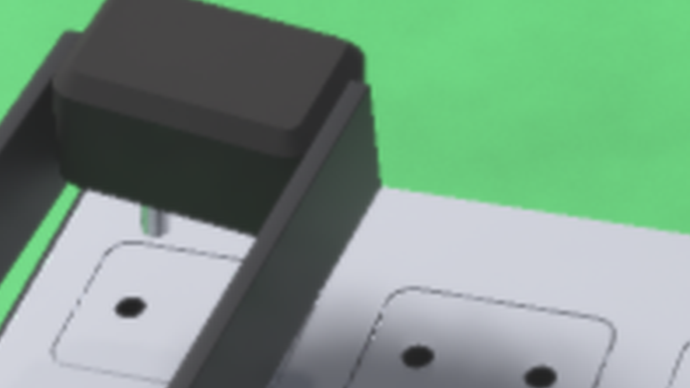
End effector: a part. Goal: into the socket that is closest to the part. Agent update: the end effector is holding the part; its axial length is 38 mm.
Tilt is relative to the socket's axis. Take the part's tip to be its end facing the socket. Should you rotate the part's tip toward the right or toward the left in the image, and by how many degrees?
Toward the right, 5°

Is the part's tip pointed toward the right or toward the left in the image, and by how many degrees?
Toward the left, 5°

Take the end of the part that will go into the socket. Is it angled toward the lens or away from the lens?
Away from the lens

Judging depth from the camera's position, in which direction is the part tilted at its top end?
Toward the camera's position

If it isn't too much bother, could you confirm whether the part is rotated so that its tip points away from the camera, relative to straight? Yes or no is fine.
Yes

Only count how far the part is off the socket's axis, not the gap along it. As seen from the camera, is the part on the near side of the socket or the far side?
near

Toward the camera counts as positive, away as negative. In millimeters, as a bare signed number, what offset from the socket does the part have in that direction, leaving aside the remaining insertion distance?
1.8

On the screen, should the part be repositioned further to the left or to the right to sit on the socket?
It should be repositioned further to the left.
